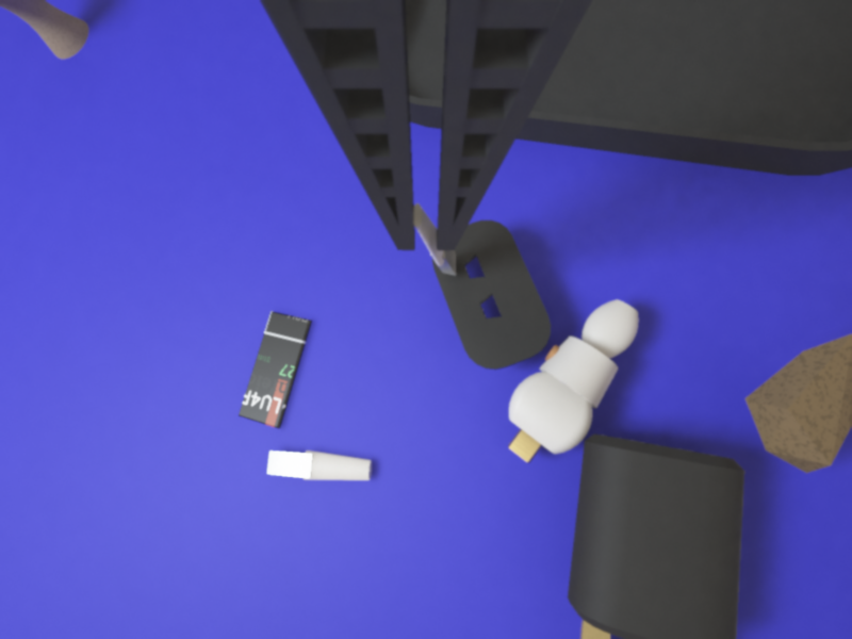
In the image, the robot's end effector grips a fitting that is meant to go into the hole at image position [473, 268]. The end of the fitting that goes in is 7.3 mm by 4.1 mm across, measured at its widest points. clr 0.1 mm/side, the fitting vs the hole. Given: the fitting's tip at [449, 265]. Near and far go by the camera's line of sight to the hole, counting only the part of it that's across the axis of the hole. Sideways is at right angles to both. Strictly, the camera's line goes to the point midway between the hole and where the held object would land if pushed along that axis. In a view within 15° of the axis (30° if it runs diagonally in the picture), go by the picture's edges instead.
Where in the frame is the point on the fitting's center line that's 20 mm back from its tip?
[433, 240]
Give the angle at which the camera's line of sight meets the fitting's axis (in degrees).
22.5
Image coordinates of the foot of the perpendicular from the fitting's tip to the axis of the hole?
[472, 266]
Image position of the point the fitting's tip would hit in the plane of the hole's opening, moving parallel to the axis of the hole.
[450, 267]
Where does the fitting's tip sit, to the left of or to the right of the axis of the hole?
Left
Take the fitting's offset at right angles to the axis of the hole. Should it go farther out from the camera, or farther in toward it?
Farther in toward the camera, 4.1 mm.
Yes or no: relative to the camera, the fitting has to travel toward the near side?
Yes
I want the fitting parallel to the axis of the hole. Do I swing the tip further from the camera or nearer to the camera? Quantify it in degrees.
0.0°
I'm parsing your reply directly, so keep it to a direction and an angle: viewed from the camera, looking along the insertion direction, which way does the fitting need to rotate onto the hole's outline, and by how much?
counterclockwise 19.0°
